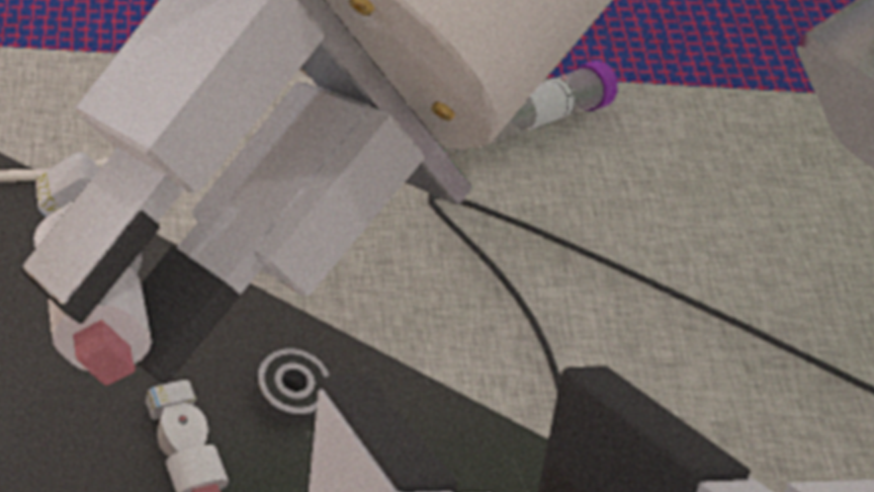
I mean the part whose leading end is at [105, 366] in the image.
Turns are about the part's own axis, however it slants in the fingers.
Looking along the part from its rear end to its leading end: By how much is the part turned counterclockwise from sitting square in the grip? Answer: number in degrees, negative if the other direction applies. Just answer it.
+6

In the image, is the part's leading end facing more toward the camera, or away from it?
Toward
